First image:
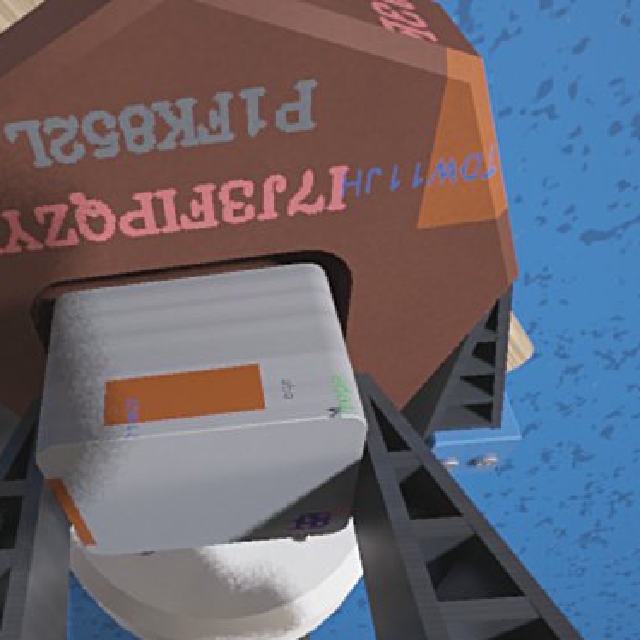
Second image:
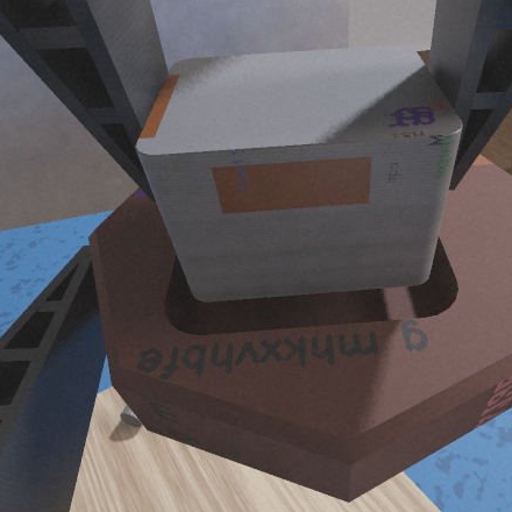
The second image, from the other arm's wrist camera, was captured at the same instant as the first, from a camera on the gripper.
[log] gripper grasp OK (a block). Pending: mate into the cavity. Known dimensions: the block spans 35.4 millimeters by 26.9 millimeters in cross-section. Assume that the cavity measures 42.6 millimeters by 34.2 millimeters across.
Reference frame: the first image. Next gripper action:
It's lined up and straight, so guide it straight in.

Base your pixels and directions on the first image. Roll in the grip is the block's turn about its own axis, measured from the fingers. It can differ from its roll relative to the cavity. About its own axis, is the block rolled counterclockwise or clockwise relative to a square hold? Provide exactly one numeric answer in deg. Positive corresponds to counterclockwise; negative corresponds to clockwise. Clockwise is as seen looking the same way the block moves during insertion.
+3
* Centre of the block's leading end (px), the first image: (197, 350)
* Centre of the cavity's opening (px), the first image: (198, 357)
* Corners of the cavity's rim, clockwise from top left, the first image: (16, 286), (357, 243), (337, 412), (84, 439)
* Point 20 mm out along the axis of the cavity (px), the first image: (207, 474)
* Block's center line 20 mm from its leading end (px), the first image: (205, 467)
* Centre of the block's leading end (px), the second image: (307, 232)
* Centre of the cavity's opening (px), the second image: (308, 240)
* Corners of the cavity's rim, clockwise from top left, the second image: (192, 188), (413, 172), (470, 314), (156, 338)
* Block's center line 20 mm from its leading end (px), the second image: (299, 120)
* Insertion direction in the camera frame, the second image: [0.04, 0.71, 0.71]
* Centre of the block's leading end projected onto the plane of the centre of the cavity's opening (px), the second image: (307, 233)
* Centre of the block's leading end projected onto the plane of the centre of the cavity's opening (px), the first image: (197, 349)

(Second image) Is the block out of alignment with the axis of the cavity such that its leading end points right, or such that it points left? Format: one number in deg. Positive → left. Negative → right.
0
